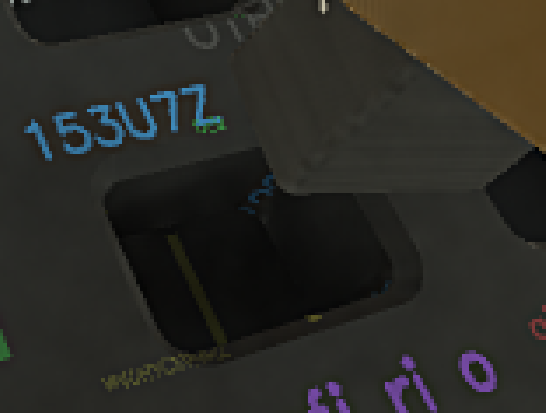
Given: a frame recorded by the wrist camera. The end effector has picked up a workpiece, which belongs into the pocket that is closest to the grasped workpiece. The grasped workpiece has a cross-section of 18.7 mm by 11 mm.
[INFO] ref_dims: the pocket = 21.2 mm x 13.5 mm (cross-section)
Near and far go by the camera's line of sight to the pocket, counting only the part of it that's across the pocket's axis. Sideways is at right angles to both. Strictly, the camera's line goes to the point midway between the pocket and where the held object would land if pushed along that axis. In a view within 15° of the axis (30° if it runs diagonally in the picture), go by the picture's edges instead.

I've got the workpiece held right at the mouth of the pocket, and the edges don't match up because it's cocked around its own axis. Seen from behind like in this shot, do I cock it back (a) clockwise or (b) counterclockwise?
b
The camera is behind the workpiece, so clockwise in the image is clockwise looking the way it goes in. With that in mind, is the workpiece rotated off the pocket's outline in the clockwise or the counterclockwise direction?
It's rotated off in the clockwise direction.
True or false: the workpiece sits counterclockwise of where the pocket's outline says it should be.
False.
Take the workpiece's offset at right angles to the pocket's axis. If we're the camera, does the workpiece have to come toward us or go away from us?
toward us
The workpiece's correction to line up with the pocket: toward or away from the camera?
Toward
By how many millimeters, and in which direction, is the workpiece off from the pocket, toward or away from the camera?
5 mm away from the camera
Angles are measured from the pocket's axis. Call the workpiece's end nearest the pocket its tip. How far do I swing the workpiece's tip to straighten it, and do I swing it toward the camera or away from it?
7°, away from the camera
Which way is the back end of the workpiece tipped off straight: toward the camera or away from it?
The back end is tipped away from the camera.
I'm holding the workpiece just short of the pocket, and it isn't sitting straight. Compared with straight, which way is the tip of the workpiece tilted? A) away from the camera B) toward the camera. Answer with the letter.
B
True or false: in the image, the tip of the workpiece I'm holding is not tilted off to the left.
False
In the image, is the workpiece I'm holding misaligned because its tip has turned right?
No
